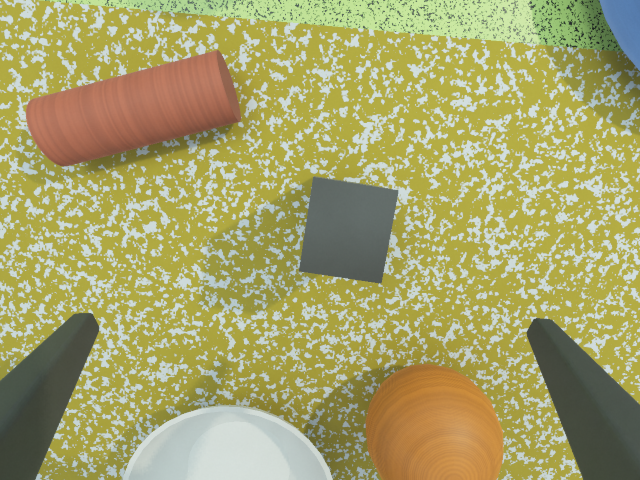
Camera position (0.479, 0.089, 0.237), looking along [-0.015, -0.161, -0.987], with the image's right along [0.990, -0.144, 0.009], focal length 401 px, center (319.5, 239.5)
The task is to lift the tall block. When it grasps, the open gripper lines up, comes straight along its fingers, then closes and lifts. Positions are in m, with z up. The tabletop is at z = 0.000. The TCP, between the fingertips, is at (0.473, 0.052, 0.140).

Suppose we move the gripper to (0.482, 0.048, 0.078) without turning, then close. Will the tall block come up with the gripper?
No.

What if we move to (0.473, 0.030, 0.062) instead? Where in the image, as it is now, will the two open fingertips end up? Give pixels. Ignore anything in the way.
(200, 303) and (443, 306)

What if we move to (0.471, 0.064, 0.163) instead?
(3, 307) and (577, 314)

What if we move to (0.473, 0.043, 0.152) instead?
(76, 374) and (558, 379)
